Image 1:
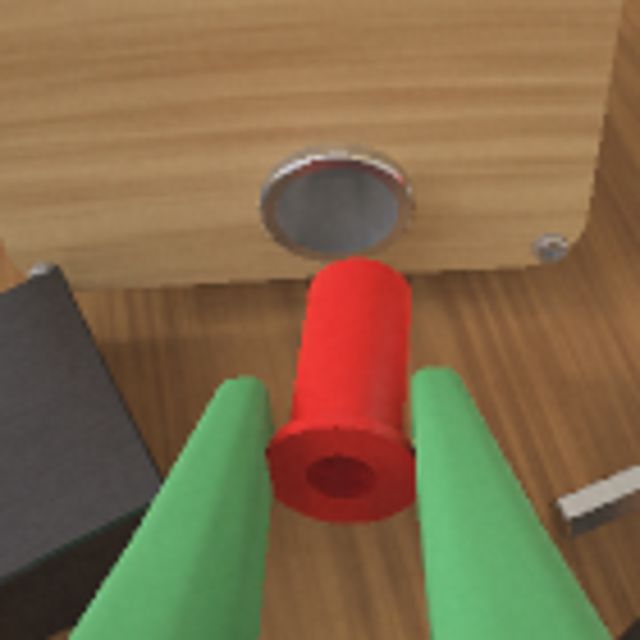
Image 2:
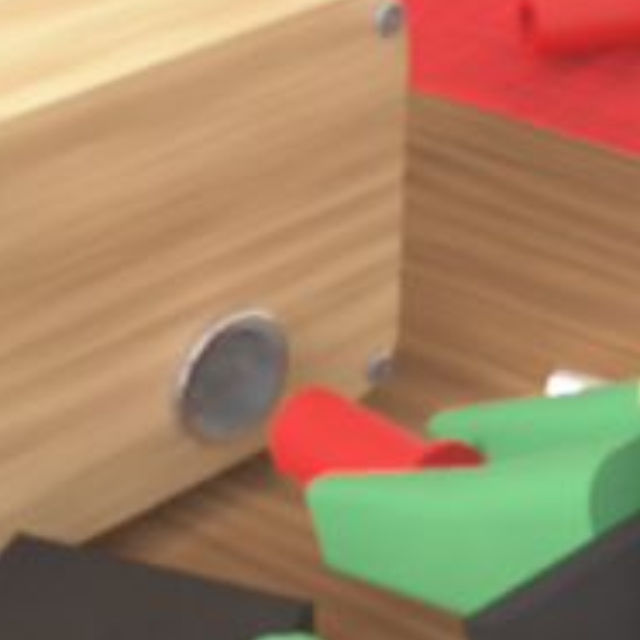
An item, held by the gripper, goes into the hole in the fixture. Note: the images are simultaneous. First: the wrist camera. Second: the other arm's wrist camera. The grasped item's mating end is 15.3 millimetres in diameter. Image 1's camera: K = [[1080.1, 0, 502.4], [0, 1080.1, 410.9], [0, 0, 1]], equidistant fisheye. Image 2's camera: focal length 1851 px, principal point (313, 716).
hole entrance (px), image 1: (337, 212)
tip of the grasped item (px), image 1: (360, 297)
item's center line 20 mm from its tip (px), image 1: (349, 398)
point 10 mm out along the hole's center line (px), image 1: (337, 261)
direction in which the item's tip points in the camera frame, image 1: [-0.02, -0.76, 0.65]
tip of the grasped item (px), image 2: (307, 430)
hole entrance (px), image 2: (236, 382)
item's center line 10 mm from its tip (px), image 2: (344, 452)
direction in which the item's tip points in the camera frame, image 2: [-0.60, -0.45, 0.67]
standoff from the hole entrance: 13.9 mm
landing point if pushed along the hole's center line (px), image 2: (251, 395)
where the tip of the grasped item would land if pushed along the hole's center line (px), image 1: (359, 229)

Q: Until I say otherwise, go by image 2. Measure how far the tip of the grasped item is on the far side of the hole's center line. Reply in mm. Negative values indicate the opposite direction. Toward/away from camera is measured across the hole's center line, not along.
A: 5.0

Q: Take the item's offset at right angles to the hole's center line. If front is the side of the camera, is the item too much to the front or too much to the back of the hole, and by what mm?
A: Too much to the back, 5.0 mm.

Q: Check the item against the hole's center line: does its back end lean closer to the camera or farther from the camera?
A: closer

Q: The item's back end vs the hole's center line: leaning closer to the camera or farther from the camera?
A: closer

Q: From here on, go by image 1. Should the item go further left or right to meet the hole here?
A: left

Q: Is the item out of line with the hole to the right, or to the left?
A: right
